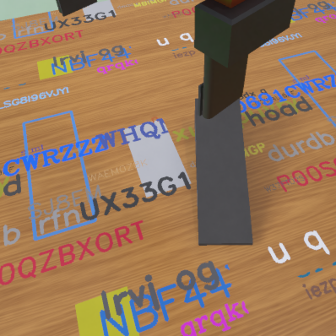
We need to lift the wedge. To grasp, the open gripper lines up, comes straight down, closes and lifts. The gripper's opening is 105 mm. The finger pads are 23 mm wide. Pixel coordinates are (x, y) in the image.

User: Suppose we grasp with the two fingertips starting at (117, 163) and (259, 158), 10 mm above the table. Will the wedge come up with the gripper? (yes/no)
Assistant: yes
